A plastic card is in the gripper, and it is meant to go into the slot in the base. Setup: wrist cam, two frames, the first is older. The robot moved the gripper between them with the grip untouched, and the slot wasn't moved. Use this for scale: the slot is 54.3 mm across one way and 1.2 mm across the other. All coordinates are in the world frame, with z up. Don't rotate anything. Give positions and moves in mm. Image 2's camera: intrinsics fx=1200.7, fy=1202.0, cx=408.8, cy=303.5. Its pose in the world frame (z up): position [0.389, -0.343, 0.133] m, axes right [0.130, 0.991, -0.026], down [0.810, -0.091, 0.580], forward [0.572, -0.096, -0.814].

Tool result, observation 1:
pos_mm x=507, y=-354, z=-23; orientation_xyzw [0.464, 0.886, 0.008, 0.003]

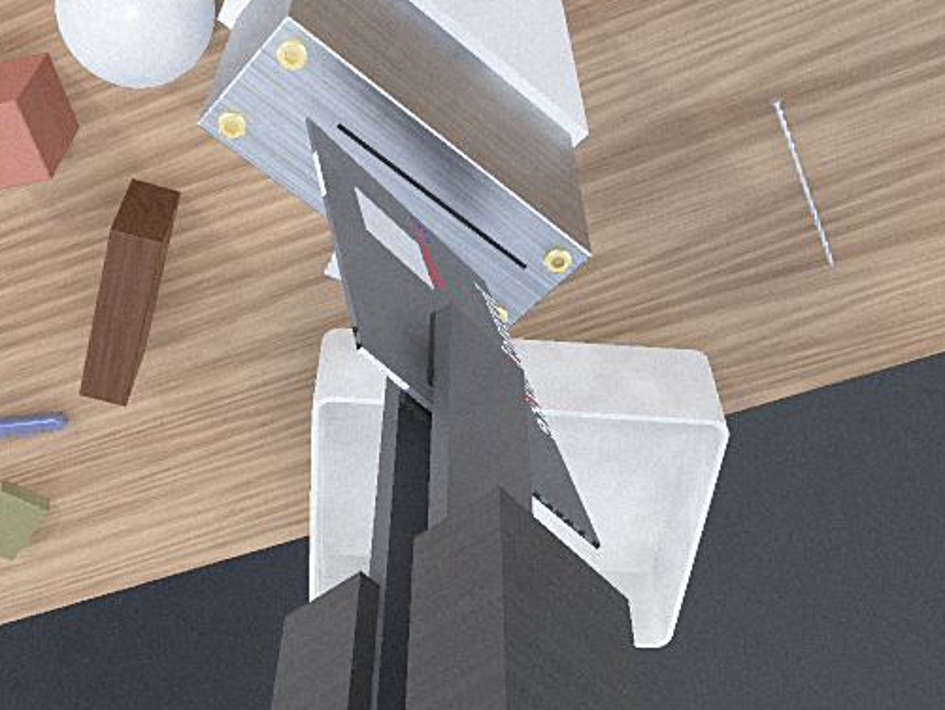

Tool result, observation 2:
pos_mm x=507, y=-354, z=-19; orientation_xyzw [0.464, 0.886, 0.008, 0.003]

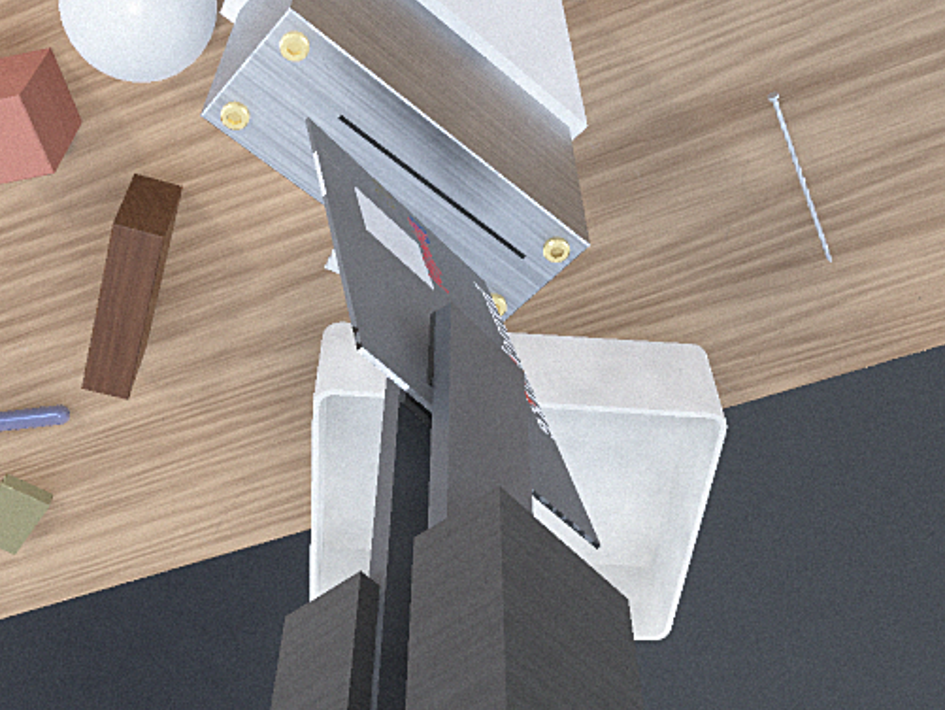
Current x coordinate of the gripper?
507 mm
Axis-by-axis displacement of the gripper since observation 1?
x=0, y=0, z=4
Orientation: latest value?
[0.464, 0.886, 0.008, 0.003]
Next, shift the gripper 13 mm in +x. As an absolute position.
x=520, y=-354, z=-19
